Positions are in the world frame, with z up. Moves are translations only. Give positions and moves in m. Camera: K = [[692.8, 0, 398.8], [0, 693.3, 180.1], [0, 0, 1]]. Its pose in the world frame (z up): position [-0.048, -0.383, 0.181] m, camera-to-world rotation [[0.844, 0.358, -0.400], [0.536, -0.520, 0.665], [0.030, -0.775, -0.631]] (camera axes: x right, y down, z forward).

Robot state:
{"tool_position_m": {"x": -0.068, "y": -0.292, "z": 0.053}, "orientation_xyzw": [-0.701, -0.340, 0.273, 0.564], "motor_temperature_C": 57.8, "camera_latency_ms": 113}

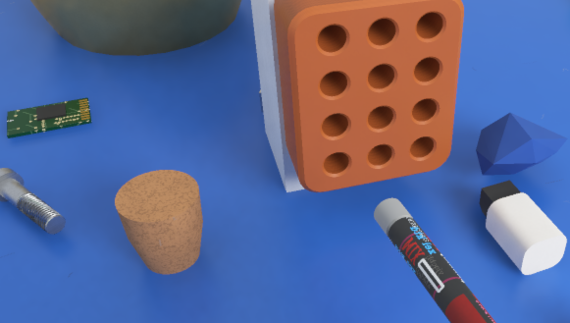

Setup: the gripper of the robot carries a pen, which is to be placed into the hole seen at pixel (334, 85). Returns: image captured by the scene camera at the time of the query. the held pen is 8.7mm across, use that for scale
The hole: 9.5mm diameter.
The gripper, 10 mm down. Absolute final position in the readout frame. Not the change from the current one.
{"x": -0.068, "y": -0.292, "z": 0.043}
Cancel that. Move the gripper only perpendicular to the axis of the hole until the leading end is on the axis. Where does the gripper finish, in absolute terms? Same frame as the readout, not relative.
{"x": -0.068, "y": -0.292, "z": 0.062}
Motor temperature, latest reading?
57.8 C
